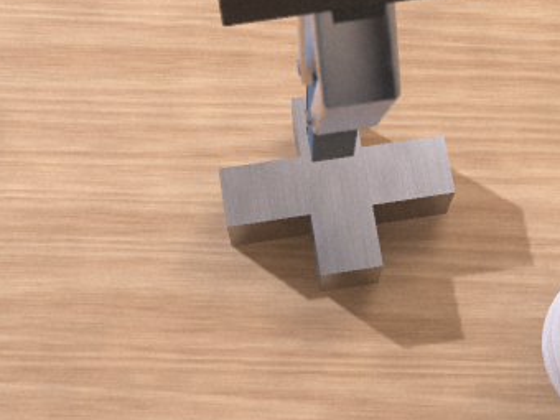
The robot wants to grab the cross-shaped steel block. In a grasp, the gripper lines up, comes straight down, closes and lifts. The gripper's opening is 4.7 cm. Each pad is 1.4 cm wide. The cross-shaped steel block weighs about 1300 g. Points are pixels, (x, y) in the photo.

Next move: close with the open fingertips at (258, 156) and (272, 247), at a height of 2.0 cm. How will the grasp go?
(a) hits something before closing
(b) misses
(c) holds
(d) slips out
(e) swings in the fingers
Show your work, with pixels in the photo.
Way in: clear.
The fingers overlap it by 1.3 cm from their tips.
Width at the pads: 2.9 cm
Once gripped, the pads press on it head-on.
Weight: about 1300 g
Center of mass: (335, 191), 3.5 cm horizontally from the middle of where it's gripped
That's more twist than the pads can resist.
Answer: e
